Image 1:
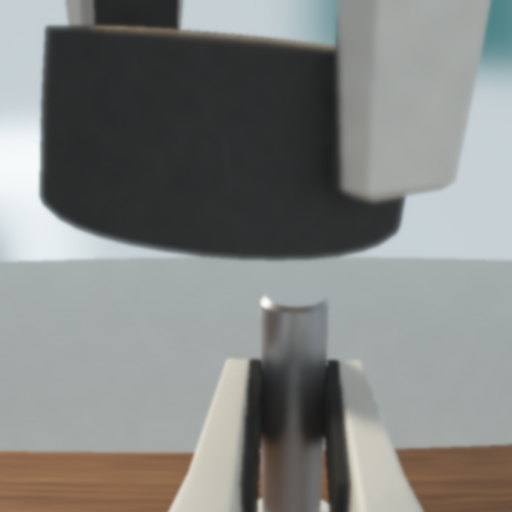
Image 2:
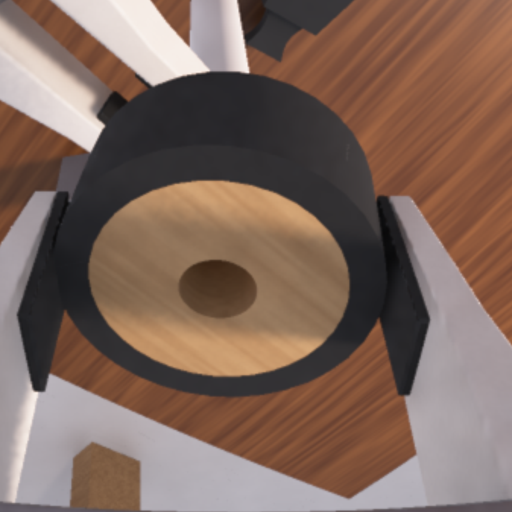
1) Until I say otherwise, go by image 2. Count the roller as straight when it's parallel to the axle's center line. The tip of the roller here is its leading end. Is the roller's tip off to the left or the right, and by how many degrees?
The right, 6°
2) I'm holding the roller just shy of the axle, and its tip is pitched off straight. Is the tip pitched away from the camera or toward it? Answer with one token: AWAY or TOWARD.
TOWARD
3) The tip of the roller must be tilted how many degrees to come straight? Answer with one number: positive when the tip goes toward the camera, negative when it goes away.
-3°
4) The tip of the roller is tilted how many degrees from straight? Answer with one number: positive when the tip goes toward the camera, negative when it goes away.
+3°
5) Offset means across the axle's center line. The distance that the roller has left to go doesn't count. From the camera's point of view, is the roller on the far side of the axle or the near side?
The near side
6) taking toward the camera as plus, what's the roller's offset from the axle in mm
+12.9 mm
